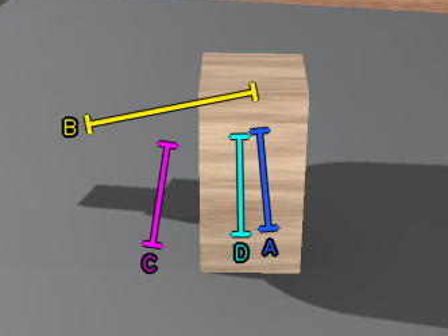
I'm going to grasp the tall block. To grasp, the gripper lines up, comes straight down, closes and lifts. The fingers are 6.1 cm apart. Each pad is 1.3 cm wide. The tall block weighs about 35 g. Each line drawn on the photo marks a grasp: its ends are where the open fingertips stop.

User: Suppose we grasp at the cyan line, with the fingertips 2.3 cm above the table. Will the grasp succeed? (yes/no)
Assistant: yes
